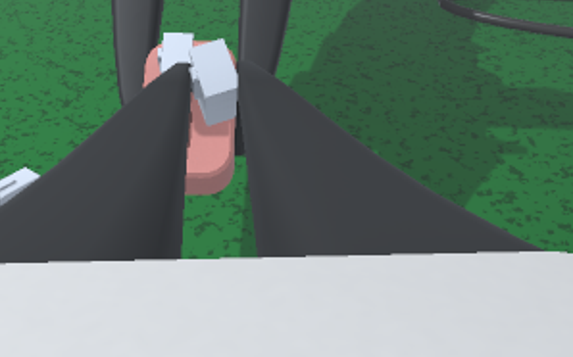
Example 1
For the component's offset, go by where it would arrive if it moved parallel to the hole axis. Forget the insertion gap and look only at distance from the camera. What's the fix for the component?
Move it away from the camera.
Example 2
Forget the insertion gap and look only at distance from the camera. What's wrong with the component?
Too close to the camera.
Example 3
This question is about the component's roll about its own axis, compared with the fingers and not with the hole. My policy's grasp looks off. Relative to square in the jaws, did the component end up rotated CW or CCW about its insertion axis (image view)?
CCW
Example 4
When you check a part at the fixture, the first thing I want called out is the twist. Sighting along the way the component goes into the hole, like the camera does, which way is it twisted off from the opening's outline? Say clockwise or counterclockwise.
counterclockwise
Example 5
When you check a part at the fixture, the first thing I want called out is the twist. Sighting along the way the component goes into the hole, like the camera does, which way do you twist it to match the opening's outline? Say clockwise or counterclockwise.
clockwise
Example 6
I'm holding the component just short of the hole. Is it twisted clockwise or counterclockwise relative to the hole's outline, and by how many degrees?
Counterclockwise, 21 degrees.
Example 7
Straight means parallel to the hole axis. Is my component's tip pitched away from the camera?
Yes.
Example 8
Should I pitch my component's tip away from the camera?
No.
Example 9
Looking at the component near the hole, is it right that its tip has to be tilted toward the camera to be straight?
Yes
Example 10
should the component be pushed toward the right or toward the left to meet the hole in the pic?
toward the left
